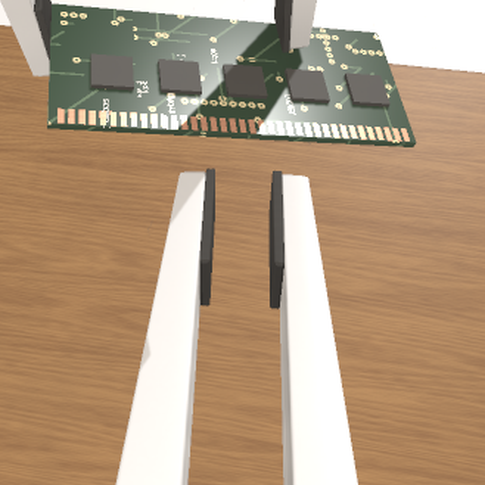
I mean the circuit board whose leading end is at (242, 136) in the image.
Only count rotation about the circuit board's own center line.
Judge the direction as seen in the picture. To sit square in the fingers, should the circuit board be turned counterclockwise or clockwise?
counterclockwise

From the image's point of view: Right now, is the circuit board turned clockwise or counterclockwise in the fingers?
clockwise

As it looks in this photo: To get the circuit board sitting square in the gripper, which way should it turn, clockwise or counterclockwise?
counterclockwise
